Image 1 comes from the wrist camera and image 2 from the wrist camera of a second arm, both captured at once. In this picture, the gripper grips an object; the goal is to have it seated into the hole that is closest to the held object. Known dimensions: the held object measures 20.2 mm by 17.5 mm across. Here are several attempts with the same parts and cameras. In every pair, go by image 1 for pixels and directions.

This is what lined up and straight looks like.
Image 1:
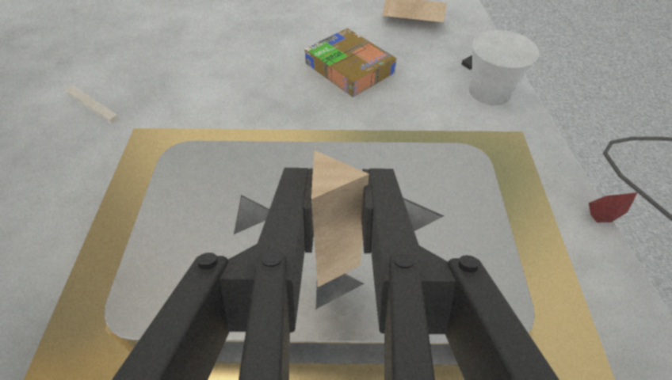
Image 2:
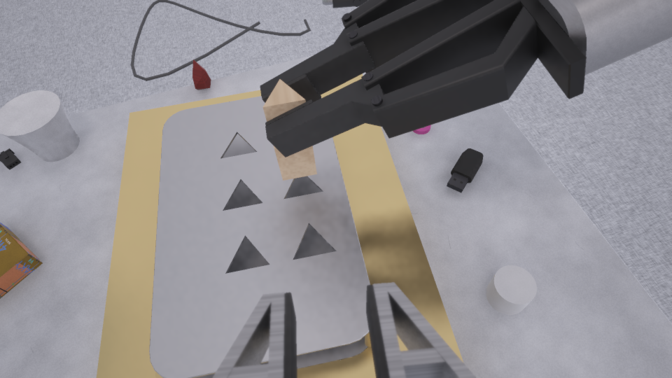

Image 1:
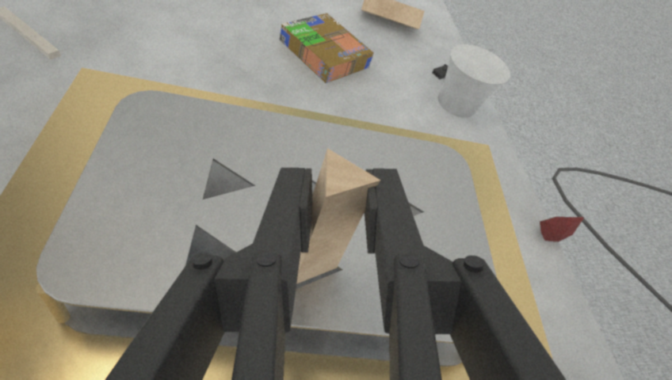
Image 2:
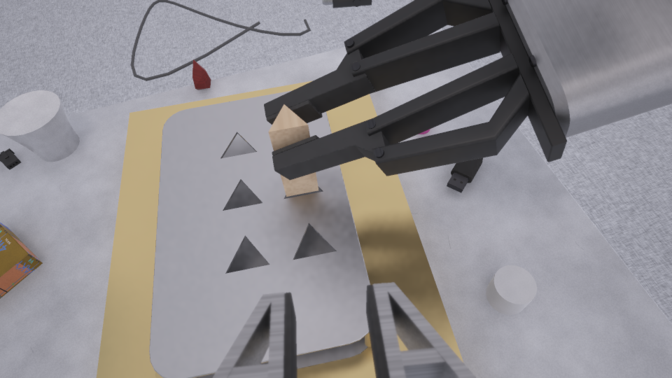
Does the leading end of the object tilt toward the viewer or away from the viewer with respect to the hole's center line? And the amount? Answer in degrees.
0°

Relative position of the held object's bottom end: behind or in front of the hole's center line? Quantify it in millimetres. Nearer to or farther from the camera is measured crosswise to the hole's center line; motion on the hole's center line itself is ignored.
0.4 mm behind

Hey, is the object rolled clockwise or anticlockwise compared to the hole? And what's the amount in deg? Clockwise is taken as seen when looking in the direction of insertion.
0°

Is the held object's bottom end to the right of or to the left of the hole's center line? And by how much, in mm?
0.3 mm left

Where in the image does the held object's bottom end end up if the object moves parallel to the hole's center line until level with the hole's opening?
(309, 264)

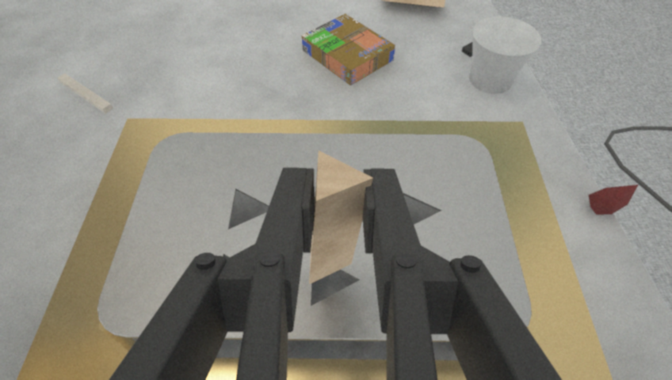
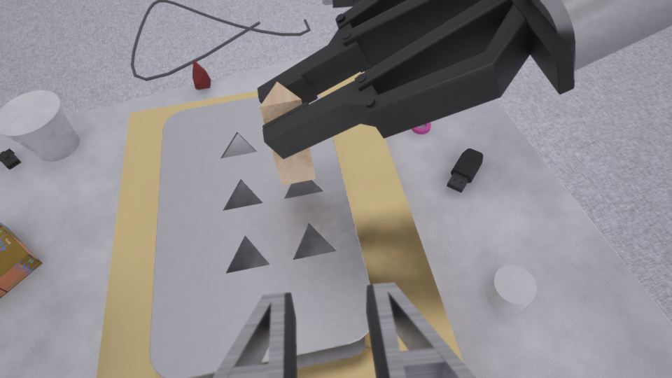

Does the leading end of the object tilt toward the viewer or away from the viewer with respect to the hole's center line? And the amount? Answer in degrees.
0°

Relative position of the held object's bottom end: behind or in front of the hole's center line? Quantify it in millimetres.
1.4 mm behind

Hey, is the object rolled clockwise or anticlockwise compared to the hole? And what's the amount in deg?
0°

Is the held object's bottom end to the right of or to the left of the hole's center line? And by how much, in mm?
1.4 mm left

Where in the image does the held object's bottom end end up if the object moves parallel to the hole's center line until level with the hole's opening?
(324, 276)
